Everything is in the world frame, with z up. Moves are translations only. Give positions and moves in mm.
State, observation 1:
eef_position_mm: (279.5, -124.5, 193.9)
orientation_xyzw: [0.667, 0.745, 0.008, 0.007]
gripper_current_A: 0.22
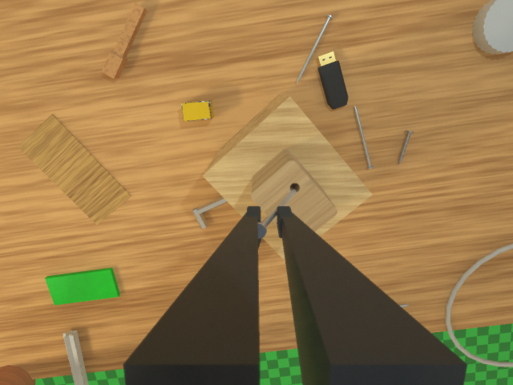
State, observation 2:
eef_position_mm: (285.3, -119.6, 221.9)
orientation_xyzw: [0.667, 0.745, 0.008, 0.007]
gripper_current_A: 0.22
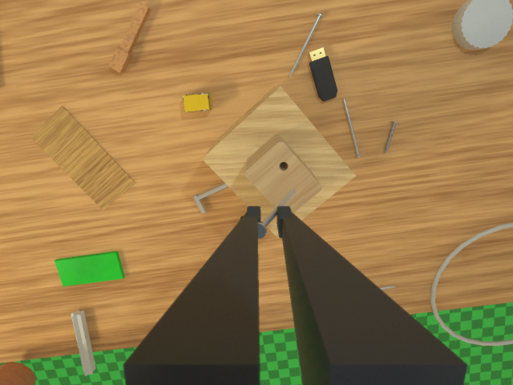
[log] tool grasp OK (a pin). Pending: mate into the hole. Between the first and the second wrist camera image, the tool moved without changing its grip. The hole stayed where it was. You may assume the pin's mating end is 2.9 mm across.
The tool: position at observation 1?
(279.5, -124.5, 193.9)
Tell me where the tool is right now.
(285.3, -119.6, 221.9)
